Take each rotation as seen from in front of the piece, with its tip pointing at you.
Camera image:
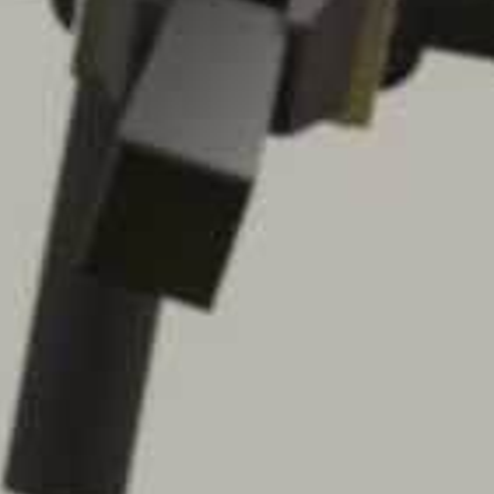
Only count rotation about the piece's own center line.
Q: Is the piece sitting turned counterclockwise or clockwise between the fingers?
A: clockwise
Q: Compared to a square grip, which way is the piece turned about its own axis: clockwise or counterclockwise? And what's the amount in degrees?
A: clockwise, 8°
